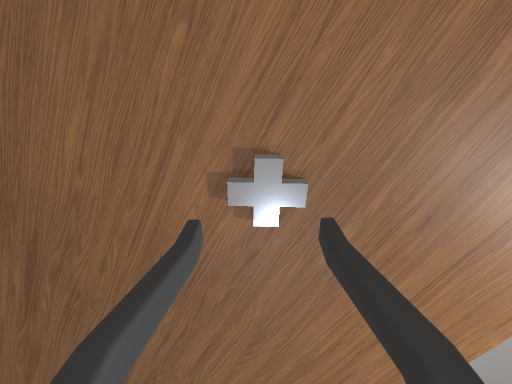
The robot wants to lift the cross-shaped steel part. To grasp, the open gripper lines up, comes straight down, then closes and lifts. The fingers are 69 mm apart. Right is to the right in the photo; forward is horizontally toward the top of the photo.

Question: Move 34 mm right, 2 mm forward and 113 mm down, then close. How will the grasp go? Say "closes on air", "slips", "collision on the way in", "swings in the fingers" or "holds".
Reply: collision on the way in
